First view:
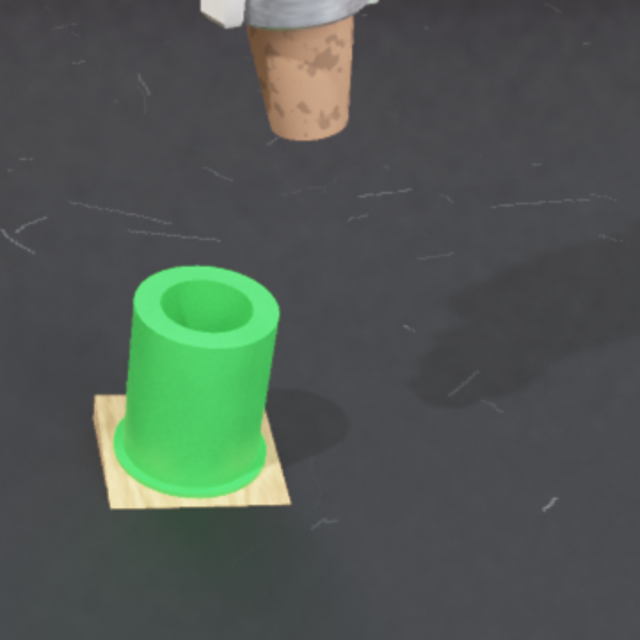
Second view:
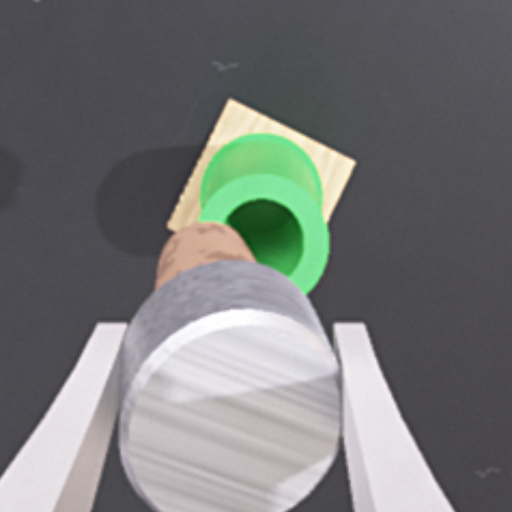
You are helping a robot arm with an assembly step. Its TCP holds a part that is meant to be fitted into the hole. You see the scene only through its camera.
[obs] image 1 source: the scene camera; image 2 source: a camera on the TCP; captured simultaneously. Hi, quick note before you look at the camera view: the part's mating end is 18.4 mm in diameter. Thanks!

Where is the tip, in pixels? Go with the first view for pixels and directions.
[309, 122]

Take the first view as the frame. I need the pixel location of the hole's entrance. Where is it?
[207, 305]

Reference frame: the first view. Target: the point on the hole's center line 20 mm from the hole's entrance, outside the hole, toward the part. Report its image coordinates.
[217, 219]

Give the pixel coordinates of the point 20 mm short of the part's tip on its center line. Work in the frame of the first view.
[299, 16]

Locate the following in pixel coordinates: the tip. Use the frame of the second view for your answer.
[203, 264]

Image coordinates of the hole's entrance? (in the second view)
[261, 242]

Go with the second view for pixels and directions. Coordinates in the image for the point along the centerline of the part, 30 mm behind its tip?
[230, 392]

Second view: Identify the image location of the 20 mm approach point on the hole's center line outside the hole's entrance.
[261, 278]

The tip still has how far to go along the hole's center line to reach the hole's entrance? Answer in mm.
44.7 mm

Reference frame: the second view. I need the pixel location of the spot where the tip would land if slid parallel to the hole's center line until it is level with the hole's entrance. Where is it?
[219, 188]

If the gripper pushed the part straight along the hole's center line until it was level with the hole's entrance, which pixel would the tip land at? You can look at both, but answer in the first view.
[277, 324]

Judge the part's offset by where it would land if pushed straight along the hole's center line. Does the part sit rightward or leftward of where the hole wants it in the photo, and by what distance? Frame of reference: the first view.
Rightward, 14.4 mm

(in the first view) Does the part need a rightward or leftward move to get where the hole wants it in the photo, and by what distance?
Leftward, 14.4 mm

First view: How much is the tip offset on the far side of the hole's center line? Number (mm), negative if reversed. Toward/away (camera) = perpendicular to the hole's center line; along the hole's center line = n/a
-2.9

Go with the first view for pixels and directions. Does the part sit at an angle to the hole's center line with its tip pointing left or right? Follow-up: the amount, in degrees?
right, 13°

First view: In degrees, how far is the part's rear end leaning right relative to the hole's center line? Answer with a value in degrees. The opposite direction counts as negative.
-13
